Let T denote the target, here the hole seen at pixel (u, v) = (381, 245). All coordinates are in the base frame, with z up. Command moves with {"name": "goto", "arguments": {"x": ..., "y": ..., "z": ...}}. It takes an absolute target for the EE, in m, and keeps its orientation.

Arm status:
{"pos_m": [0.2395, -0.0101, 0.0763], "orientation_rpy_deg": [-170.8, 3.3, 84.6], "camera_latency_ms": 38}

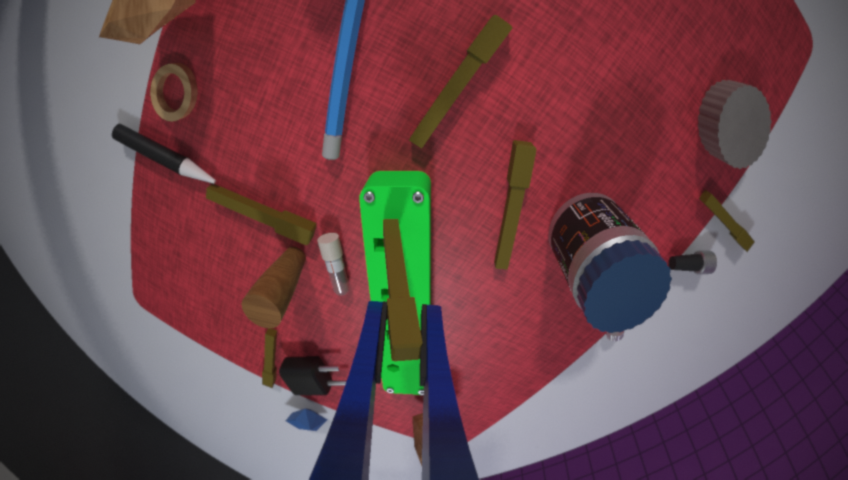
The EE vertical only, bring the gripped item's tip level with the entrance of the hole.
{"name": "goto", "arguments": {"x": 0.2395, "y": -0.0101, "z": 0.0747}}

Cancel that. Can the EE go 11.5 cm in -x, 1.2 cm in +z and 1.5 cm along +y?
{"name": "goto", "arguments": {"x": 0.1245, "y": 0.0049, "z": 0.0883}}
